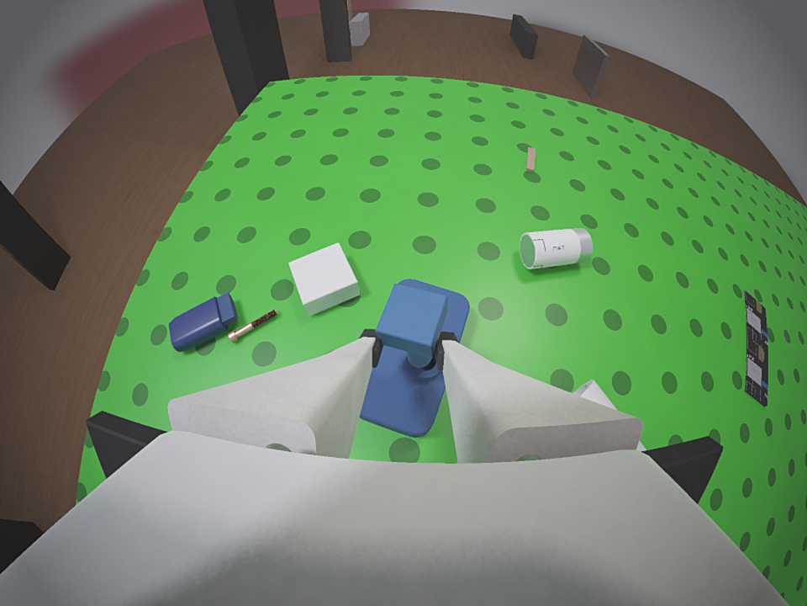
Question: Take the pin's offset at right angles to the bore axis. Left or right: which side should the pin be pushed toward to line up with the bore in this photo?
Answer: right

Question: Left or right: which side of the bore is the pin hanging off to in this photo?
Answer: left

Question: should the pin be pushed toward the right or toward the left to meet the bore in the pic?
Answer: toward the right

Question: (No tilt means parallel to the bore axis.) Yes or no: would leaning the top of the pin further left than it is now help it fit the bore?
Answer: no

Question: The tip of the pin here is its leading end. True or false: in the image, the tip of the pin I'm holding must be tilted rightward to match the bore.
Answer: False

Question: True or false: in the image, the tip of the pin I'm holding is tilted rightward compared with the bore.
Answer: True
